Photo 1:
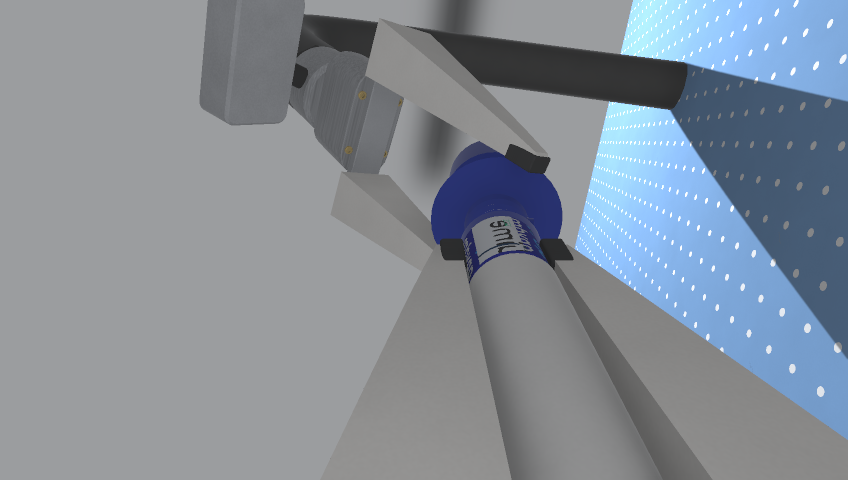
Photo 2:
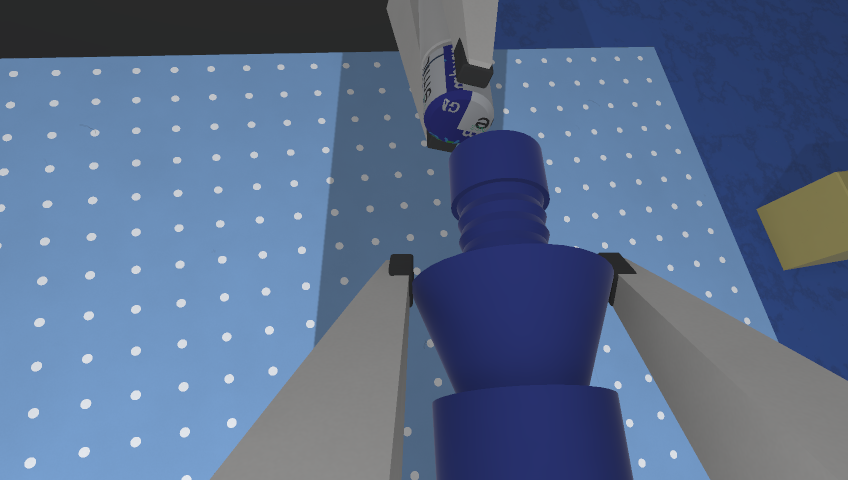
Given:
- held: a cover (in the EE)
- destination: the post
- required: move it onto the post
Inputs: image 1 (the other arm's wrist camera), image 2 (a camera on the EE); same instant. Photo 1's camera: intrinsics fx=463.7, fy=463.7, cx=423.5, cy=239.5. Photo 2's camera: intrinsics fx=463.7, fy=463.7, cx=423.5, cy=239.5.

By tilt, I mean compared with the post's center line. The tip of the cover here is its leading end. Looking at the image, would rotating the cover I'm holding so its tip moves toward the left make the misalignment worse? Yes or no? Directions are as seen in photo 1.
Yes

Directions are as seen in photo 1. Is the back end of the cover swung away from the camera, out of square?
Yes

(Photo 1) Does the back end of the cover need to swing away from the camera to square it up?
No

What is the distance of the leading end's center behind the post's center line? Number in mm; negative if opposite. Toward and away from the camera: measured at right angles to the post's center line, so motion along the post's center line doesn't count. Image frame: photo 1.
14.3
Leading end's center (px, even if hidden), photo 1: [503, 269]
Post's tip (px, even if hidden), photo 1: [498, 247]
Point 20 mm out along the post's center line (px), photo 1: [490, 223]
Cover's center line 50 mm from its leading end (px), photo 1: [495, 218]
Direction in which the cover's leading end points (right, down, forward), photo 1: [-0.08, 0.41, -0.91]
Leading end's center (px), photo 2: [494, 160]
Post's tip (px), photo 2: [459, 122]
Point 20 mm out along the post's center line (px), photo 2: [463, 168]
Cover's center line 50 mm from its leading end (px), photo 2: [510, 300]
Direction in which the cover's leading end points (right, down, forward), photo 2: [-0.02, -0.89, 0.46]
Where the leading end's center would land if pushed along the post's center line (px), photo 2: [491, 139]
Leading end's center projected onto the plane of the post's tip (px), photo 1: [507, 284]
